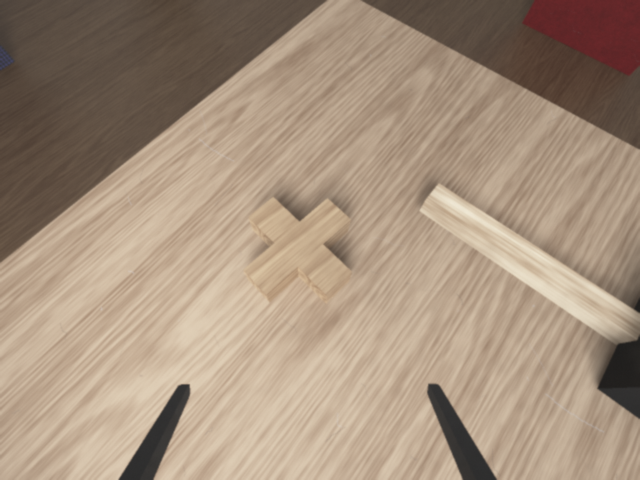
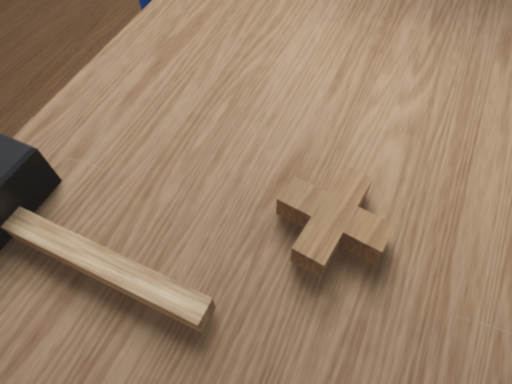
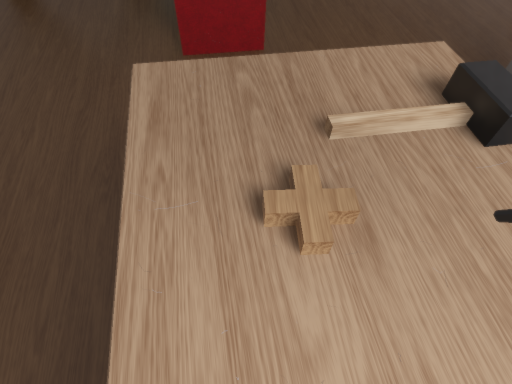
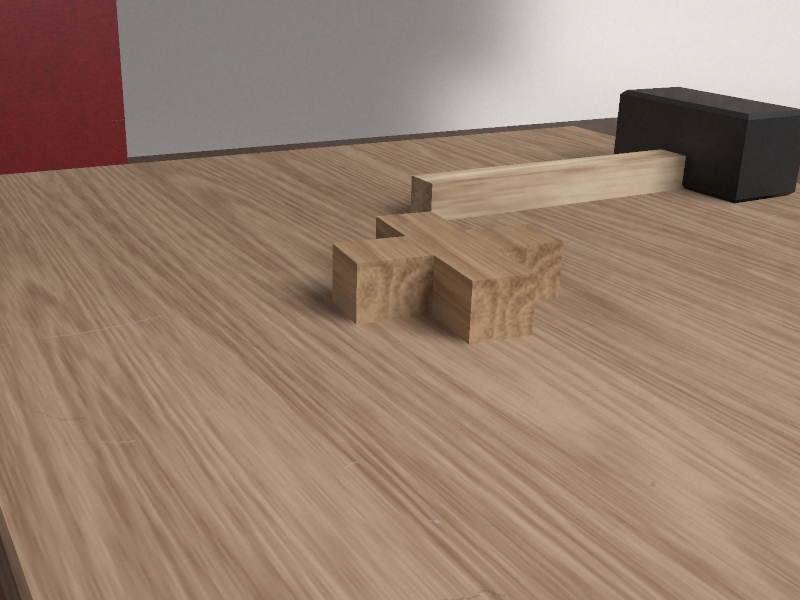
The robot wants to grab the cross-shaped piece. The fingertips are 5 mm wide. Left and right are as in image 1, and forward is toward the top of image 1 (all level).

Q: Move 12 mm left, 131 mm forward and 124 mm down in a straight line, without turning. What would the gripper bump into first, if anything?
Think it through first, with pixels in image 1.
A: Path of the gripper's tip: (309, 388) to (297, 221)
Height above the table: 157 mm to 33 mm
Nothing is in the way.
Answer: Nothing
